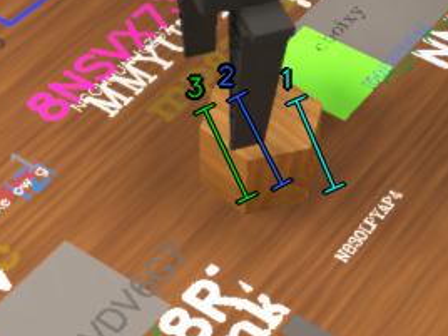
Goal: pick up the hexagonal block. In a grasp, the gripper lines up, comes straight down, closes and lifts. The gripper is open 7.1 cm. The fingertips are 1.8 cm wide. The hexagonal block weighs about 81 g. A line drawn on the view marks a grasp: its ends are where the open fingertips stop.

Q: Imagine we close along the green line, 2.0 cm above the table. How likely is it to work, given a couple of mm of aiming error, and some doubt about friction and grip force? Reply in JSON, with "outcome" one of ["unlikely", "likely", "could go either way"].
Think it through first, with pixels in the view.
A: Open fingertips: (204, 109) and (247, 198)
Way in: clear.
The fingers overlap it by 2.3 cm from their tips.
Width at the pads: 5.9 cm
Once gripped, the pads press on it head-on.
Weight: about 81 g
Center of mass: (260, 143), 2.1 cm horizontally from the middle of where it's gripped
The pads can hold that.
Answer: {"outcome": "likely"}
